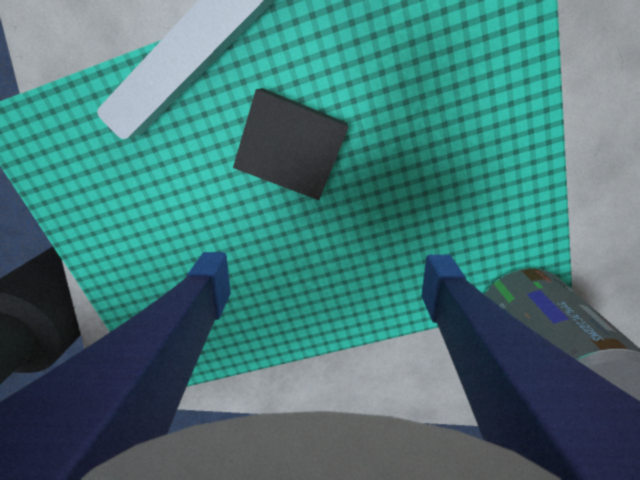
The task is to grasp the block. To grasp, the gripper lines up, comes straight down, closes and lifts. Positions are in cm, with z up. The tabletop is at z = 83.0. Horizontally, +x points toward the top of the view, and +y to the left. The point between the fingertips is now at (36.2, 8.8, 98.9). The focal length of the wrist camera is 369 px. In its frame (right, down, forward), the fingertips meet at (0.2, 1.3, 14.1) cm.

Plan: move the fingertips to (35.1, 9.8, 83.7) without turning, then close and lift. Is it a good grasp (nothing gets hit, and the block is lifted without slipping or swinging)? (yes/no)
no

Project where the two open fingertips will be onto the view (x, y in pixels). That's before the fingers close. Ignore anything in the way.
(266, 190) and (362, 191)
